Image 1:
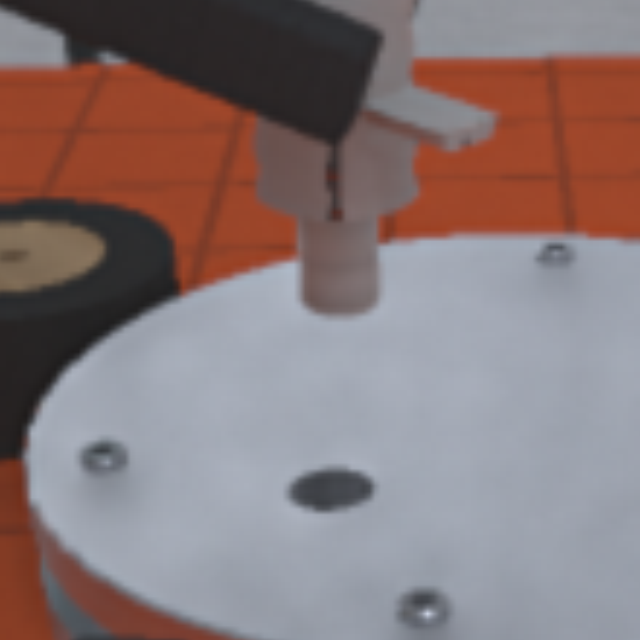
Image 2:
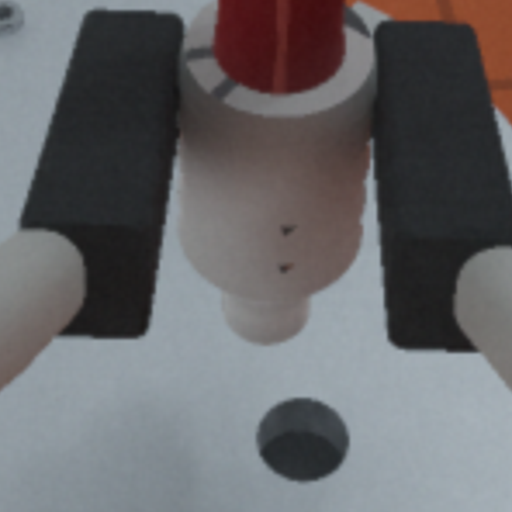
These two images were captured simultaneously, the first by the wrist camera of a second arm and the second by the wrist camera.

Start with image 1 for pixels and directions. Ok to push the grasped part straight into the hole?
Not yet. Swing the grasped part's top 2° left, pivoting on its tip. Shift the grasped part 2.3 mm left and 3.2 mm toward the camera. Then guide it straight in.
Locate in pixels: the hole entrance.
(330, 489)
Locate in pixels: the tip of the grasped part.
(340, 301)
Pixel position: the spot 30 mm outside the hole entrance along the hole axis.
(305, 186)
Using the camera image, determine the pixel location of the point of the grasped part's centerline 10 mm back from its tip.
(337, 197)
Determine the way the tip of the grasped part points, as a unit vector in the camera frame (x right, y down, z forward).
[-0.04, 0.84, 0.54]
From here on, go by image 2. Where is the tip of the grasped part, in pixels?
(266, 310)
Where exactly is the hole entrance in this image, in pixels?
(302, 439)
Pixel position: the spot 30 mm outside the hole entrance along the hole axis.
(316, 236)
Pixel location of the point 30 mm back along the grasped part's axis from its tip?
(279, 49)
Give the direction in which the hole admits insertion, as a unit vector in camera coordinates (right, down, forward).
[-0.01, 0.72, 0.69]
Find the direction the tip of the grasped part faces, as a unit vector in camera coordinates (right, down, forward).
[-0.03, 0.75, 0.66]
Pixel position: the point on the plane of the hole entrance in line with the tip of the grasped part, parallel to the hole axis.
(262, 422)
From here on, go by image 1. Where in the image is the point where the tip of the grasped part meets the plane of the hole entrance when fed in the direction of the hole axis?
(353, 472)
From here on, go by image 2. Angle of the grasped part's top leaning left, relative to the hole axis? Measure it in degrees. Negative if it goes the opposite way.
-1
